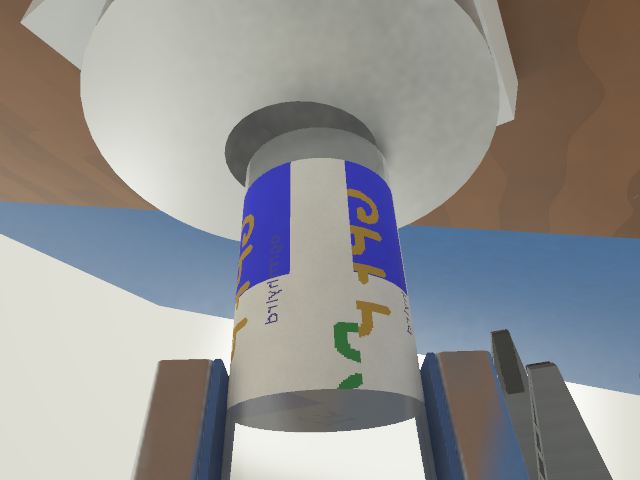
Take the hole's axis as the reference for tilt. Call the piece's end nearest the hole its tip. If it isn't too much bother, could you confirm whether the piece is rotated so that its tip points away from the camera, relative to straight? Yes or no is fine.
Yes

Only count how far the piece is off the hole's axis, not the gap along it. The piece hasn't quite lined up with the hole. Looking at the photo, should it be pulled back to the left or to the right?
It should be pulled back to the left.

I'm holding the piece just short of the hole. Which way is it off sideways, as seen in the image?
Right.

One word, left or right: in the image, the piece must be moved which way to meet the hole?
left

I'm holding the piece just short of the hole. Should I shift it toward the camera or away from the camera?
I should shift it toward the camera.
